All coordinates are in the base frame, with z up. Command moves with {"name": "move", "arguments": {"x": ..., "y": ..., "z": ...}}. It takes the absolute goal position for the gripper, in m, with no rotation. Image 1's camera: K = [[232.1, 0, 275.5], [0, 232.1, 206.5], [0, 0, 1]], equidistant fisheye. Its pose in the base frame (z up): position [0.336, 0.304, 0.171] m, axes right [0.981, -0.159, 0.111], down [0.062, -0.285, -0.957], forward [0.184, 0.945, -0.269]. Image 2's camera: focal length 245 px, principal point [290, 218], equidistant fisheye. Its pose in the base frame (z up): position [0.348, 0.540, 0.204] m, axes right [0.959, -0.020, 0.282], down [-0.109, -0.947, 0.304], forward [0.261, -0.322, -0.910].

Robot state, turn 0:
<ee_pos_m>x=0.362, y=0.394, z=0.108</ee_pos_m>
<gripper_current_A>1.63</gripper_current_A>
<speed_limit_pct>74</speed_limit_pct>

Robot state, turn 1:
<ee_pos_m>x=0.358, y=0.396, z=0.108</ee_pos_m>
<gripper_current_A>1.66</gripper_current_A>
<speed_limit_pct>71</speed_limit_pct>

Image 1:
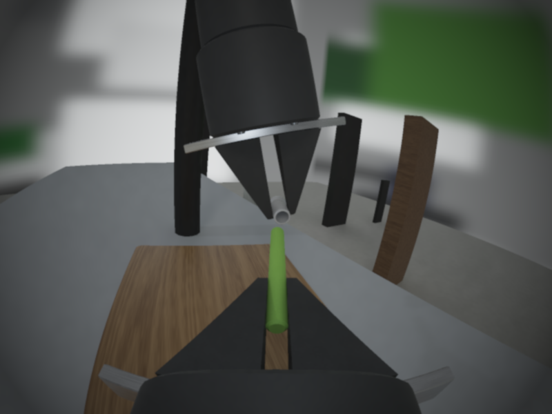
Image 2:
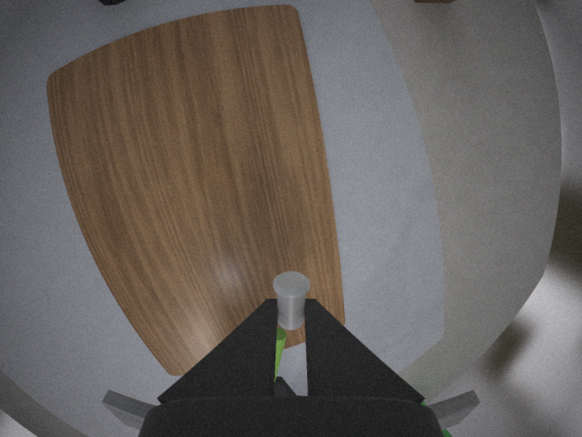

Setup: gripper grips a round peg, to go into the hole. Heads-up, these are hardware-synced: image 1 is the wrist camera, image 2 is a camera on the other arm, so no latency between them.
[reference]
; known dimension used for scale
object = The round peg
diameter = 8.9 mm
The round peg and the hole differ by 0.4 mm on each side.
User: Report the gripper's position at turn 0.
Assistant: x=0.362, y=0.394, z=0.108
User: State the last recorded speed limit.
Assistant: 71%
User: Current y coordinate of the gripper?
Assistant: 0.396 m
